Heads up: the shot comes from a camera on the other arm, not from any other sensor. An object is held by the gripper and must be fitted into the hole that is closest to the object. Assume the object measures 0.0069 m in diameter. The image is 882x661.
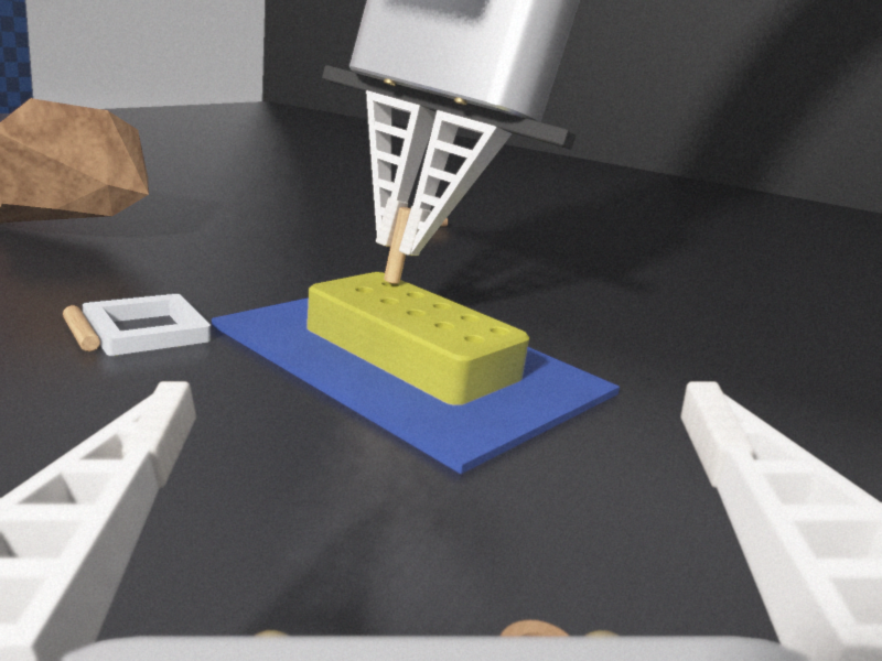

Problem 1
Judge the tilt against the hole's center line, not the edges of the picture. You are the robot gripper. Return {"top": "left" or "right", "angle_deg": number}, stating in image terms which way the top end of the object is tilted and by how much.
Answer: {"top": "right", "angle_deg": 7}
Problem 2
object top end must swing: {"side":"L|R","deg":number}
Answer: {"side":"L","deg":7}
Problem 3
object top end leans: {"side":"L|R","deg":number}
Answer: {"side":"R","deg":7}
